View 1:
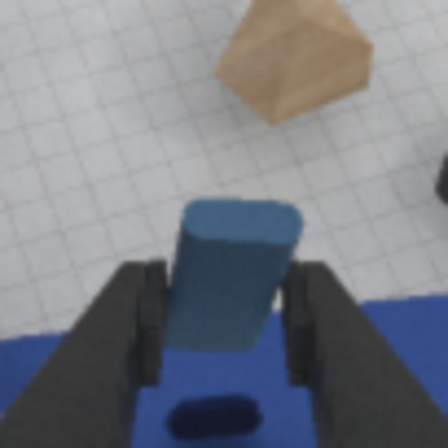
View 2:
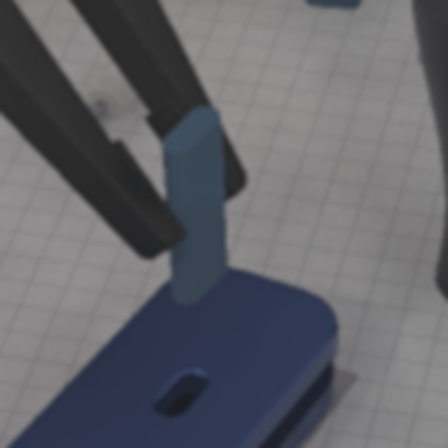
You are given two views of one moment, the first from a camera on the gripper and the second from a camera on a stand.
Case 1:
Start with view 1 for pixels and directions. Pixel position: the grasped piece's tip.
[209, 333]

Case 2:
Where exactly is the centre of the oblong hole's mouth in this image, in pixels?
[213, 417]

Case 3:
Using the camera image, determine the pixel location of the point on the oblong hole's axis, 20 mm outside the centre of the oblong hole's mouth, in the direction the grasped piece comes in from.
[211, 378]

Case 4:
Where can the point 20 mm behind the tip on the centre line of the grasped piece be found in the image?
[225, 278]

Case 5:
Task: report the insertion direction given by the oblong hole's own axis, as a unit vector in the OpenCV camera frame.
[0.01, 0.42, 0.91]

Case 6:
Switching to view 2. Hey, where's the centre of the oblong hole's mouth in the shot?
[181, 393]

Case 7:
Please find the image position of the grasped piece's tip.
[200, 281]

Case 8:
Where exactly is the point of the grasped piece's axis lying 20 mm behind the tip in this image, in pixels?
[195, 201]

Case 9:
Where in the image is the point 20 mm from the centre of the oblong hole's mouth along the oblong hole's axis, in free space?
[182, 313]

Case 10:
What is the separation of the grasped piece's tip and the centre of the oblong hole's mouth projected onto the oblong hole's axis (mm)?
29.2

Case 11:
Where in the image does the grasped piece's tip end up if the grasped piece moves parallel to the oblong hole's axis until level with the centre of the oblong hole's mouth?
[197, 399]

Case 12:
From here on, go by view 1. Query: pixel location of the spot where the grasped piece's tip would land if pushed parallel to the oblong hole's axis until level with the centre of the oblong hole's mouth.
[211, 396]

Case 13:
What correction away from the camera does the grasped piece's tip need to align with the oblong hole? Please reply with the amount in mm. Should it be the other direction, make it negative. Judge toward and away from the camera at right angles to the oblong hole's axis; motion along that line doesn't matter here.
-3.8

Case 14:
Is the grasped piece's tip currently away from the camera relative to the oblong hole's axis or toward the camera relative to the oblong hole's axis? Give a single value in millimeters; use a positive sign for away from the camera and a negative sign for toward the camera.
3.8

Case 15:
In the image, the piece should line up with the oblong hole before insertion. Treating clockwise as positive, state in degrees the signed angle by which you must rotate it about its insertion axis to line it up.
-6°

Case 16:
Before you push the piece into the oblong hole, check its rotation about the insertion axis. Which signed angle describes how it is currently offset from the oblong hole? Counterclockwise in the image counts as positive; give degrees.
-6°
